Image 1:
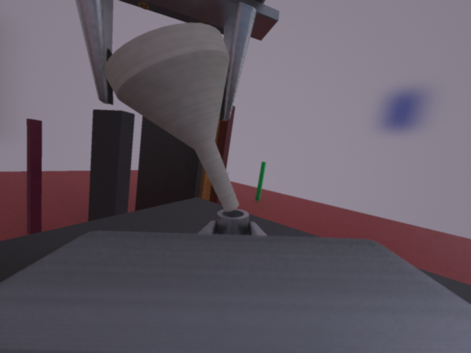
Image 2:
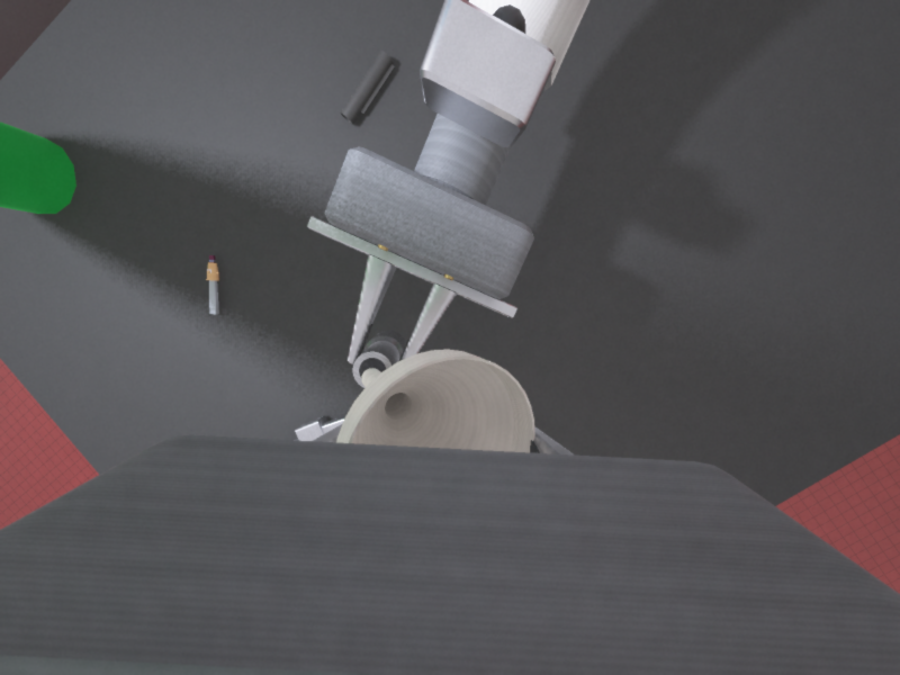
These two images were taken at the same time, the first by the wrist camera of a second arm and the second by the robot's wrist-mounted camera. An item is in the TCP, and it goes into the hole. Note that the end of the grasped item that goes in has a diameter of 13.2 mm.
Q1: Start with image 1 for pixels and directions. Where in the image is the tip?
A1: (231, 207)

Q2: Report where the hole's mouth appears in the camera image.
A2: (233, 213)

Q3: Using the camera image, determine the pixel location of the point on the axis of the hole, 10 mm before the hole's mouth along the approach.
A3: (233, 198)

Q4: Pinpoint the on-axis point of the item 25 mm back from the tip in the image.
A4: (217, 174)

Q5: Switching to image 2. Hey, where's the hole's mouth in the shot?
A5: (372, 371)

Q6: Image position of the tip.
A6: (371, 377)

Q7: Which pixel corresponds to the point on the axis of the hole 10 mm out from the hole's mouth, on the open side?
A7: (368, 376)

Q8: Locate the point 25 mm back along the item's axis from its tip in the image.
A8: (385, 392)

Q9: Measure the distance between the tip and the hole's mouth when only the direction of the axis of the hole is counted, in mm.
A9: 3.5

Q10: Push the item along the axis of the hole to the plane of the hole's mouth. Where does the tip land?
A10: (372, 376)

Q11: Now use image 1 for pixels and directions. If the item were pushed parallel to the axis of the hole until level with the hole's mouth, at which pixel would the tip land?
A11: (231, 212)

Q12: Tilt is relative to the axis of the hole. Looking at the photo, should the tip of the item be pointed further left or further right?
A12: It should be pointed further left.

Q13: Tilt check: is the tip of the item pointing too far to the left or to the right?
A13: right

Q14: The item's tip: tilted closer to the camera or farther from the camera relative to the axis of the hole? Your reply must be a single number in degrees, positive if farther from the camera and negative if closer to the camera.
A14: 10.3

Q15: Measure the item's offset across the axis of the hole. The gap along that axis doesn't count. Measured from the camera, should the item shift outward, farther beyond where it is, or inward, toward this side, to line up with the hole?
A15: Inward

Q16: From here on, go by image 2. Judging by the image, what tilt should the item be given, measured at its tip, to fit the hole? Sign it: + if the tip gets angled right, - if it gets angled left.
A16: 25.2°

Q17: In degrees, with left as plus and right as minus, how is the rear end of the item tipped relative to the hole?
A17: -25.2°
